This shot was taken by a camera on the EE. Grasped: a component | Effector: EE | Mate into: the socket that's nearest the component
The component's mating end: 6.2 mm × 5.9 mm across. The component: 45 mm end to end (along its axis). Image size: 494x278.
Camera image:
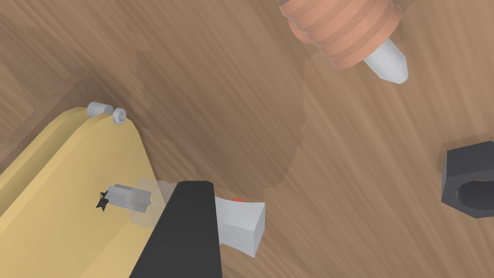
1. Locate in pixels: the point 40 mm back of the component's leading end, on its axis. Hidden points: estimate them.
(241, 225)

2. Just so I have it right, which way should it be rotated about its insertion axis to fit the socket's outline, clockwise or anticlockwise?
Anticlockwise

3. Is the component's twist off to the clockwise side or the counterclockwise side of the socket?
clockwise

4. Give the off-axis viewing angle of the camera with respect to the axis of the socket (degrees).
58°

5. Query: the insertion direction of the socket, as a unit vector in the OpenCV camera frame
[-0.94, -0.22, 0.25]

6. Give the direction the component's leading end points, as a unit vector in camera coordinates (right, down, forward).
[-0.95, -0.18, 0.25]

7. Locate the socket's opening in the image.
(104, 199)

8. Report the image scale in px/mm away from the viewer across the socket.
1.8

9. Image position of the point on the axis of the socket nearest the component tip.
(114, 202)

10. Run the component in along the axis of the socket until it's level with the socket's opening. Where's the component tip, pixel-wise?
(100, 190)

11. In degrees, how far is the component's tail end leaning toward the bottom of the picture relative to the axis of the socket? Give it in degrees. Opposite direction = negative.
-2

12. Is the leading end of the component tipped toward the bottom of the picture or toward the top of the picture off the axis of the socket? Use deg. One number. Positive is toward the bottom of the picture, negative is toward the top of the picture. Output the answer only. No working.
2

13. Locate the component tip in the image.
(110, 193)
